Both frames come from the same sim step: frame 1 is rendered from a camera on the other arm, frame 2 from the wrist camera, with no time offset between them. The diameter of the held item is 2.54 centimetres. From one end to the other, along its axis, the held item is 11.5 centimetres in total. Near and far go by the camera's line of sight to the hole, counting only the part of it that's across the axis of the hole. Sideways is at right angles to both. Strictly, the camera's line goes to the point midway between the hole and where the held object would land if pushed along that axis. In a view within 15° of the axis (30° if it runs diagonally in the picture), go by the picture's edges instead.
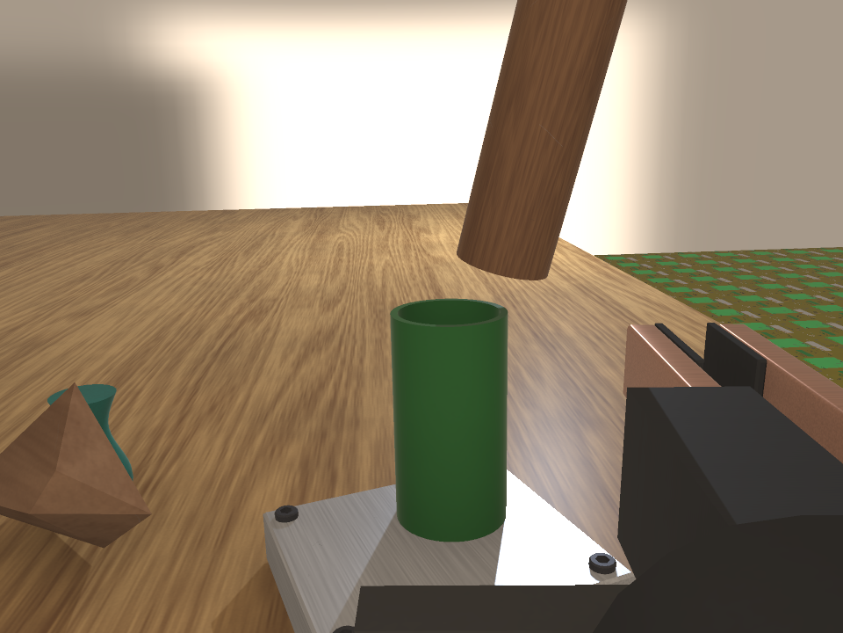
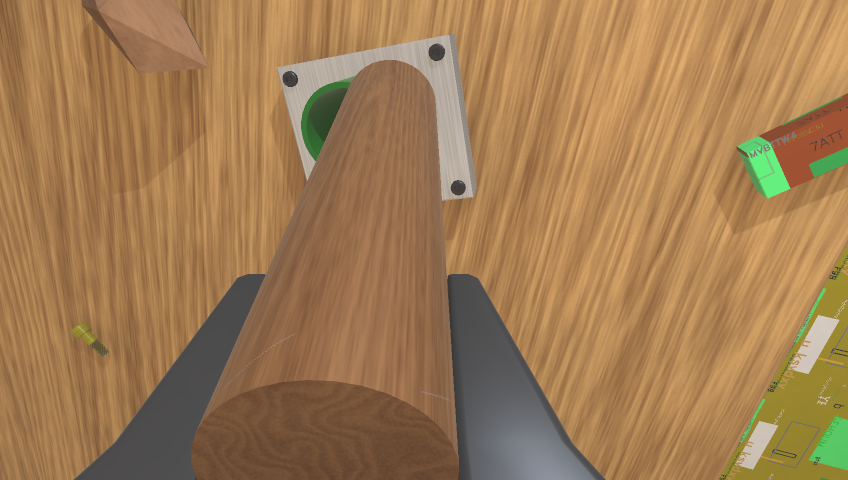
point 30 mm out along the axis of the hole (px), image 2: (306, 153)

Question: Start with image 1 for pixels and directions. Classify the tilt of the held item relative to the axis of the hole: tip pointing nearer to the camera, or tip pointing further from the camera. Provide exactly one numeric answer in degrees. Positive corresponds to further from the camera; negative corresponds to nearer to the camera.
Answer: 5
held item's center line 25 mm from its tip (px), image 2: (385, 137)
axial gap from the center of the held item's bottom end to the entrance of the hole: 9.8 mm
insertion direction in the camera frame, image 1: [0.02, 0.97, 0.24]
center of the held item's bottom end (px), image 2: (391, 106)
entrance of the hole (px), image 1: (448, 311)

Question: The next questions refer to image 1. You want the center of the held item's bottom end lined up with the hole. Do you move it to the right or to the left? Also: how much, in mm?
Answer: 14.0 mm left

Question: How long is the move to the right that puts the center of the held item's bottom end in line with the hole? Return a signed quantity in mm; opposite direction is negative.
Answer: -14.0
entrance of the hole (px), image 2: (345, 131)

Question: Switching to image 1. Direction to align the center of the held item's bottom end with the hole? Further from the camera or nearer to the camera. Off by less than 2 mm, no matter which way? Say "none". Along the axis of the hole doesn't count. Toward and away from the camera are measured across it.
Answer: nearer

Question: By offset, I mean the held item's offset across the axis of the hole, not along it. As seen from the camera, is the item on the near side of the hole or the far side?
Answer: far
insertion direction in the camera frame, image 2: [0.21, -0.38, 0.90]
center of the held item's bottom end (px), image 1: (502, 263)
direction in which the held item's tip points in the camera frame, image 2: [0.00, -0.53, 0.85]
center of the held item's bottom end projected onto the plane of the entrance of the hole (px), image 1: (501, 298)

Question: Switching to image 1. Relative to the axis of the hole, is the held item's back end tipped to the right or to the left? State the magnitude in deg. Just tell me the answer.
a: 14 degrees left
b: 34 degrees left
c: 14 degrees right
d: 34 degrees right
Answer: c

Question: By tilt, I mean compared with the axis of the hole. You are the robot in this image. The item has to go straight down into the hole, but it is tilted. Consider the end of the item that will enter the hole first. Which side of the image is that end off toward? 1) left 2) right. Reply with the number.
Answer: 1
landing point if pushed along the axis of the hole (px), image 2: (399, 101)
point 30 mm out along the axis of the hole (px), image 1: (447, 193)
